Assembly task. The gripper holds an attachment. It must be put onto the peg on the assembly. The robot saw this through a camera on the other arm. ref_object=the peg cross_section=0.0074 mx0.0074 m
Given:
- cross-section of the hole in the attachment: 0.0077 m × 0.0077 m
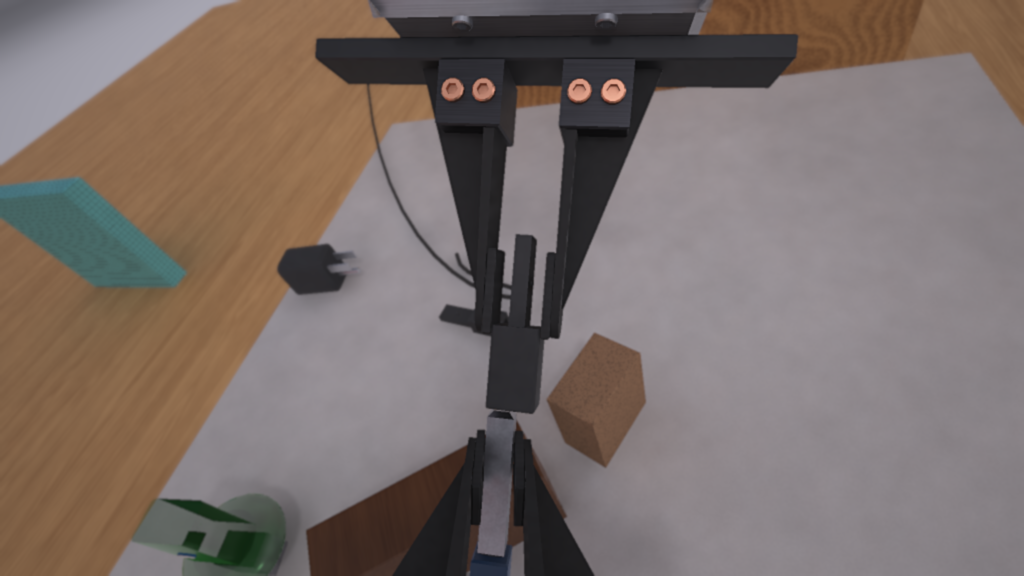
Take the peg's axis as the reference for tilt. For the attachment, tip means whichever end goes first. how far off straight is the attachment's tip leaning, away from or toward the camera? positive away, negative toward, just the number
-4.2°
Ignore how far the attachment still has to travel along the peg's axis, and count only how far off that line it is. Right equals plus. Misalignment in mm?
2.8 mm
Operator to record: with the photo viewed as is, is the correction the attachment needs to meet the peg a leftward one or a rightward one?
Leftward
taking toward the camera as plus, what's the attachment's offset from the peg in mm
+4.6 mm
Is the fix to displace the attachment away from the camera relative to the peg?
Yes
